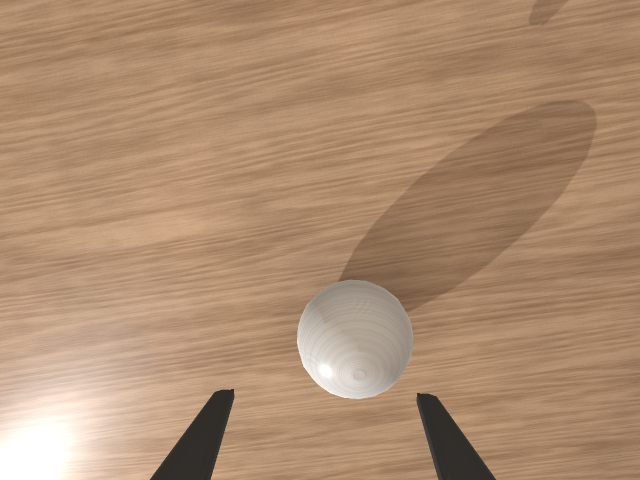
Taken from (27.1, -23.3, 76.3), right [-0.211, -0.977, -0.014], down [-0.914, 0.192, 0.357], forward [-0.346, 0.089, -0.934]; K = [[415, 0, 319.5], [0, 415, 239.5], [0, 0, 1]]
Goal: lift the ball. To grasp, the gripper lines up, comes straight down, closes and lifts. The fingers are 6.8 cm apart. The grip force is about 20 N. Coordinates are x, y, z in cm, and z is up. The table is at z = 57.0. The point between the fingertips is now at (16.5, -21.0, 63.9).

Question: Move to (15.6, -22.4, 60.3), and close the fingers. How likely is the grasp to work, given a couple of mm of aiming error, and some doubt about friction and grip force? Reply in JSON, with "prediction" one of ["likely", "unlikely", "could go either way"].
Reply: {"prediction": "likely"}

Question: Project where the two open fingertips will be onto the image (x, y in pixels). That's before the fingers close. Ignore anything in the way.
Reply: (285, 346) and (433, 349)

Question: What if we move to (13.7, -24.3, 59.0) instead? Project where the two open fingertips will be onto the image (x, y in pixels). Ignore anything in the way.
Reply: (333, 356) and (469, 359)

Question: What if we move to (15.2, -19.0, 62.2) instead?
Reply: (207, 394) and (366, 397)
